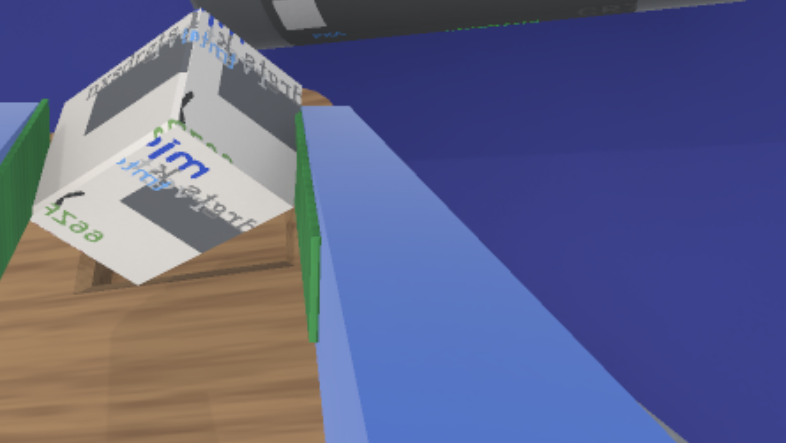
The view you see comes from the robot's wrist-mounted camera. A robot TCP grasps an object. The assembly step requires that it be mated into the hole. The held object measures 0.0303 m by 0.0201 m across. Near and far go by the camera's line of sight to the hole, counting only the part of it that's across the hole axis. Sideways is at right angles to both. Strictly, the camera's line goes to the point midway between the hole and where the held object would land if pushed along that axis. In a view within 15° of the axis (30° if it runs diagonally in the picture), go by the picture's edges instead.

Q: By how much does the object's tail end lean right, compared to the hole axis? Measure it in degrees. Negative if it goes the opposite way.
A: -16
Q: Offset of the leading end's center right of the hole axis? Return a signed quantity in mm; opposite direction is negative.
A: +5.6
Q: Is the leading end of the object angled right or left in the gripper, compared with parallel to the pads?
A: right
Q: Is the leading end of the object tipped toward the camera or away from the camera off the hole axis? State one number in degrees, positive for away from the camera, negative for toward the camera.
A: -22
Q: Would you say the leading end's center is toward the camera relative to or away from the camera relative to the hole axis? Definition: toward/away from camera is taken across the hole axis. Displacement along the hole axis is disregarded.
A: toward
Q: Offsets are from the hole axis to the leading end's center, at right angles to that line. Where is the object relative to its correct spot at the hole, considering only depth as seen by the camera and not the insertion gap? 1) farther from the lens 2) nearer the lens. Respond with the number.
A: 2
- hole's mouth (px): [186, 200]
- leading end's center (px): [223, 187]
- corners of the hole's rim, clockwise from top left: [106, 155], [281, 123], [281, 255], [85, 281]
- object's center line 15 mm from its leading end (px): [143, 133]
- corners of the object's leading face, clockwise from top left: [168, 172], [301, 94], [293, 207], [145, 281]
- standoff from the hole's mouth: 17.7 mm
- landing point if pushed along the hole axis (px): [265, 244]
